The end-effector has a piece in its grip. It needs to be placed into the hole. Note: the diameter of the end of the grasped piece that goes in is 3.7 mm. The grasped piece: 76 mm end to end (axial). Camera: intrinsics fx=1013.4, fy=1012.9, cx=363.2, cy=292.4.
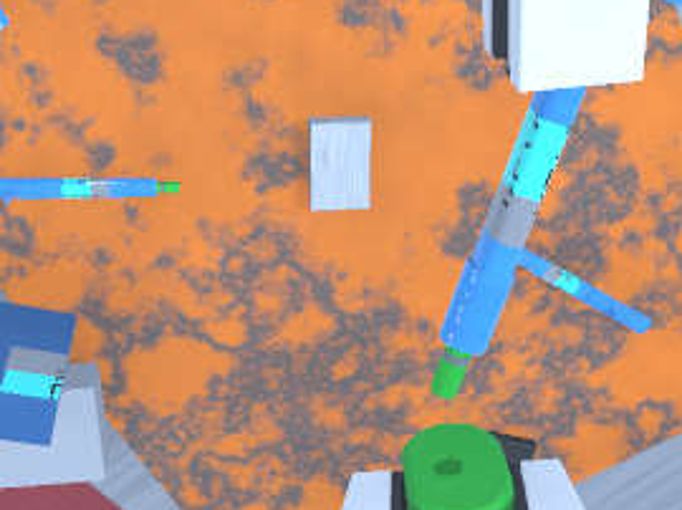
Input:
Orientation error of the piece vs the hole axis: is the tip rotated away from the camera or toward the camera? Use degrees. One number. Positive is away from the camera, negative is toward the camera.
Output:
-3
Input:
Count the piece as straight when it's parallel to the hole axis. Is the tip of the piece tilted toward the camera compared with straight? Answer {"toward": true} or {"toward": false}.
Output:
{"toward": true}
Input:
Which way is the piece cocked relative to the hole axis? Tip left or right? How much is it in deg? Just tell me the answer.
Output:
Left, 23 degrees
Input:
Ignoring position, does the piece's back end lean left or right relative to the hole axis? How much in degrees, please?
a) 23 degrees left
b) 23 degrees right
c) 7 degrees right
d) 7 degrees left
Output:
b
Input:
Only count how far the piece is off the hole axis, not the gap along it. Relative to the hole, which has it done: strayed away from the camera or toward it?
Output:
away
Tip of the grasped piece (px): (442, 391)
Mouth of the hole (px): (447, 466)
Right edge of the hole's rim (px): (462, 465)
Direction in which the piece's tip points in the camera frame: [-0.29, 0.87, 0.40]
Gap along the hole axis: 4.6 mm
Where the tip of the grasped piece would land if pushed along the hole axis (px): (445, 419)
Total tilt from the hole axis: 23 degrees
